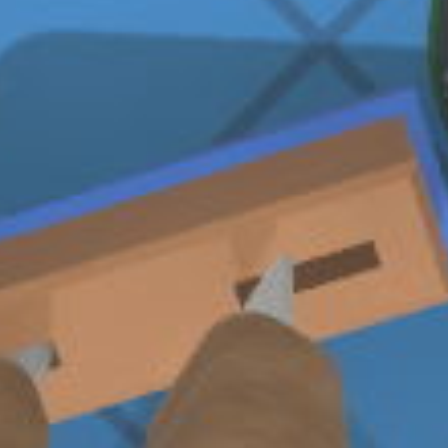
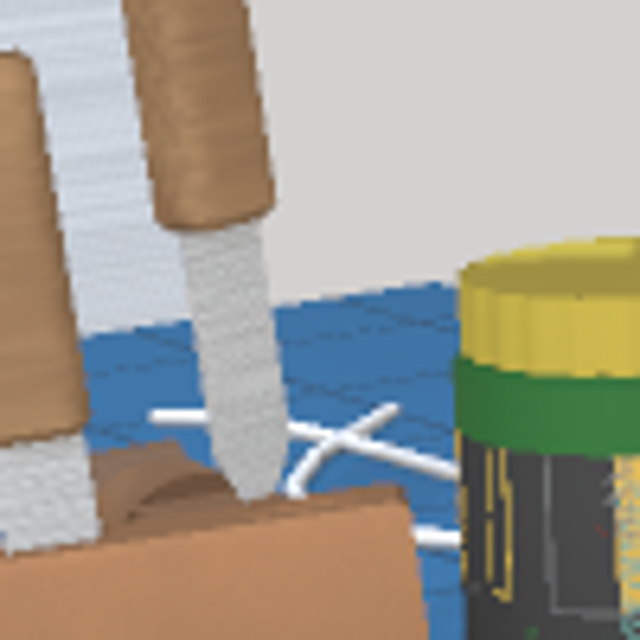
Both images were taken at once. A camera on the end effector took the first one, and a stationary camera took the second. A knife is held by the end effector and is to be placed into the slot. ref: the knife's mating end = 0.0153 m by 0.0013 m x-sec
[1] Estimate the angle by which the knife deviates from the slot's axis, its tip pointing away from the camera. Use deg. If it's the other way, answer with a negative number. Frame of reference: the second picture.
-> -1
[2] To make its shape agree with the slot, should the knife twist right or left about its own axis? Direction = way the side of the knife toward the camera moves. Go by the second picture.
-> left
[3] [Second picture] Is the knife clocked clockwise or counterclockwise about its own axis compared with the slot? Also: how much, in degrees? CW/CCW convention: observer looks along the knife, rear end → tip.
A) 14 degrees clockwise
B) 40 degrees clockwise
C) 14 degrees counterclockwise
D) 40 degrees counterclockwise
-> D
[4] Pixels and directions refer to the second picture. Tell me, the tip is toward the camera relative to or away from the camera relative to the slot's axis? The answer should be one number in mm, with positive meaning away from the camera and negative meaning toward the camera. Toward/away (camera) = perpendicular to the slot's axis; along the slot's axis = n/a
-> 0
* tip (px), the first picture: (254, 295)
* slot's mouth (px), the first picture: (307, 275)
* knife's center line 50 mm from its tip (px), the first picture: (243, 426)
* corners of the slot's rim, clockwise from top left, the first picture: (232, 283), (373, 239), (381, 266), (241, 310)
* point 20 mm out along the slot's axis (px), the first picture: (309, 321)
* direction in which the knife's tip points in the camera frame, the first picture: [0.02, -0.17, 0.98]
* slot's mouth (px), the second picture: (302, 506)
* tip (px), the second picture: (259, 496)
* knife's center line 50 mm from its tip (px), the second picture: (212, 185)
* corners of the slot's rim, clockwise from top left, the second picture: (247, 511), (356, 495), (357, 500), (248, 516)
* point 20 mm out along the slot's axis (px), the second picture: (283, 383)
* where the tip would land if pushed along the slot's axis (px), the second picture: (262, 511)
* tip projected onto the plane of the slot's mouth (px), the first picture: (254, 289)
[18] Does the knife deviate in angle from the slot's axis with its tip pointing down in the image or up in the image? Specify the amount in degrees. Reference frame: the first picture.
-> down, 1 degree
